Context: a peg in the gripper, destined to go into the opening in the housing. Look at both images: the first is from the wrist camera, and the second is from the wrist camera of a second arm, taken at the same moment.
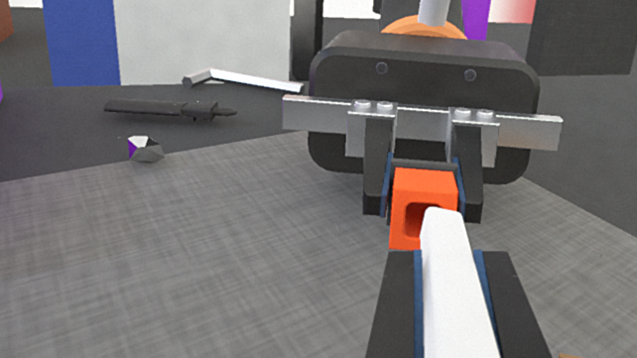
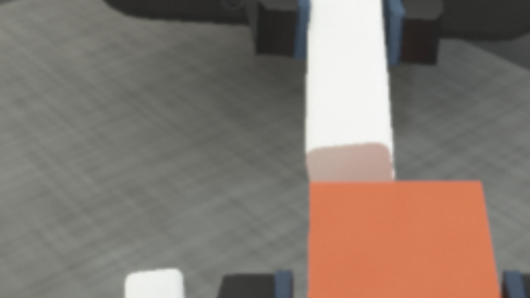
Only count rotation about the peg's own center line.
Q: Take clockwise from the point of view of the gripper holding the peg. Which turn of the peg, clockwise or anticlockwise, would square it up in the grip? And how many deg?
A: 12° anticlockwise
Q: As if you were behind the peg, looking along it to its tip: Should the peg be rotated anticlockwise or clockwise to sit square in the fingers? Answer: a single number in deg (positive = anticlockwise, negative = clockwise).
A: 12
